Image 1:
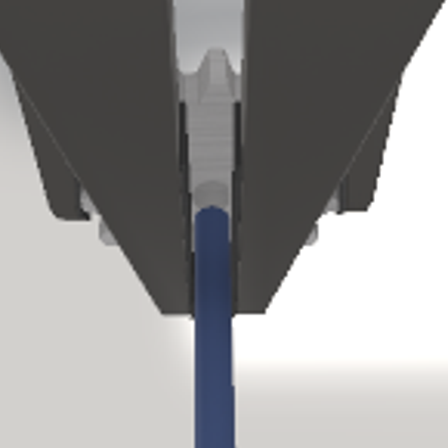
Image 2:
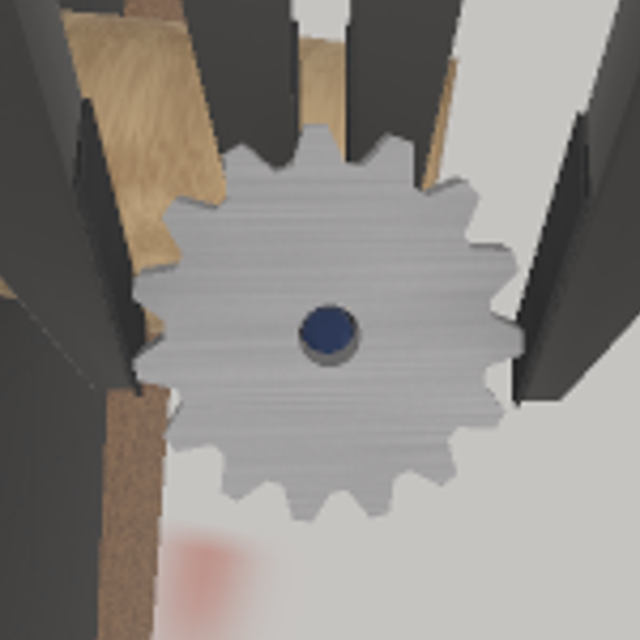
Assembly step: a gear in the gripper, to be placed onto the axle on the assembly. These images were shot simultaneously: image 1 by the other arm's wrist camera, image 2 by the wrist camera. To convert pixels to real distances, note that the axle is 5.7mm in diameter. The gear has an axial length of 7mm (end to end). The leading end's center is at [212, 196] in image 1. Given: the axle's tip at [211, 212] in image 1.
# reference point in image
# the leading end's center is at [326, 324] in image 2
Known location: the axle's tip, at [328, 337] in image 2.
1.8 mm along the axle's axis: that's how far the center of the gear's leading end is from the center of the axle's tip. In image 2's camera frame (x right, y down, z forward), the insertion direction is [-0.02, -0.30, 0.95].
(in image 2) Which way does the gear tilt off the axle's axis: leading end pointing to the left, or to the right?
left

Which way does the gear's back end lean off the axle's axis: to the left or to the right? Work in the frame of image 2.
right

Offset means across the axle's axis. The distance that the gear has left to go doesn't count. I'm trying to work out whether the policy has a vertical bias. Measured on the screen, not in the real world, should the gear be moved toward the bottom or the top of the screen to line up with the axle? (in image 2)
Bottom

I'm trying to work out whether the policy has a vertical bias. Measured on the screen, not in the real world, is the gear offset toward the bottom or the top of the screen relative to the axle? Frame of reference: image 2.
Top

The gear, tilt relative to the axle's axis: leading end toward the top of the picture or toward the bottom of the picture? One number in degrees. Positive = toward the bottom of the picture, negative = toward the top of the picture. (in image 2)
-4

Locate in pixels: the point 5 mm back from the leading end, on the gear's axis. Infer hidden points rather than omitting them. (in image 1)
[211, 173]

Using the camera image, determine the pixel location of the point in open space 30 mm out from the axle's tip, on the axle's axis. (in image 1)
[209, 74]

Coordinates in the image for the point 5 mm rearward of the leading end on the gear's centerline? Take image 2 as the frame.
[328, 332]

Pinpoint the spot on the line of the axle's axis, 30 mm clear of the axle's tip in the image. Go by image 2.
[332, 376]

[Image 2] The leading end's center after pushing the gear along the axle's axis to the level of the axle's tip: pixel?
[326, 322]

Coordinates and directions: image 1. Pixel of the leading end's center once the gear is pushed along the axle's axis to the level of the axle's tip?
[212, 205]

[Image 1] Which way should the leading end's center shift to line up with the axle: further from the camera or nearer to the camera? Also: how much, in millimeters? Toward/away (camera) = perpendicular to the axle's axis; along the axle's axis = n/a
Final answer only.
2 mm further

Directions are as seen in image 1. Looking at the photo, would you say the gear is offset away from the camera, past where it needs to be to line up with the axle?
No
